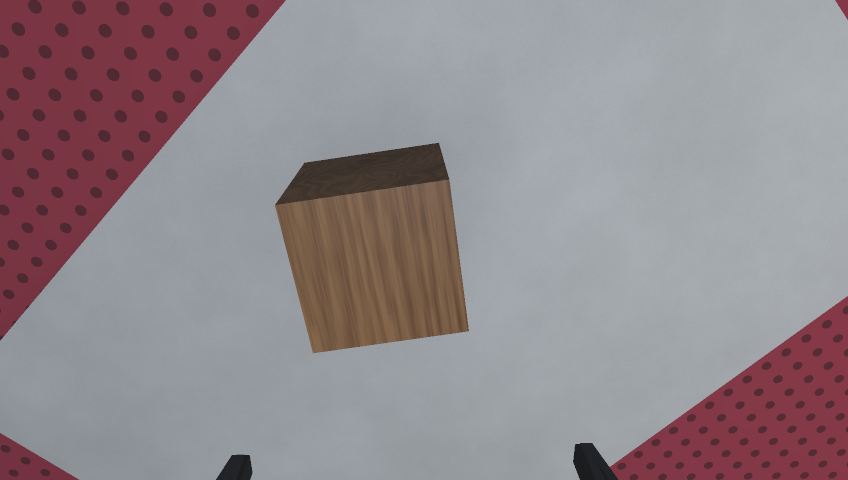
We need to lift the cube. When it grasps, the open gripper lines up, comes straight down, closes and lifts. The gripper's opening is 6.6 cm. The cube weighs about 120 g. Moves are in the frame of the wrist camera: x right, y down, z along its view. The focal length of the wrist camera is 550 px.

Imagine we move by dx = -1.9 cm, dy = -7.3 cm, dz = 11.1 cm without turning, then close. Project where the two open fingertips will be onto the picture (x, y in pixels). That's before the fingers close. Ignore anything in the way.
(290, 171) and (453, 168)

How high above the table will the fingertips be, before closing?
1.4 cm

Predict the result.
It's held firmly, and lifts cleanly.
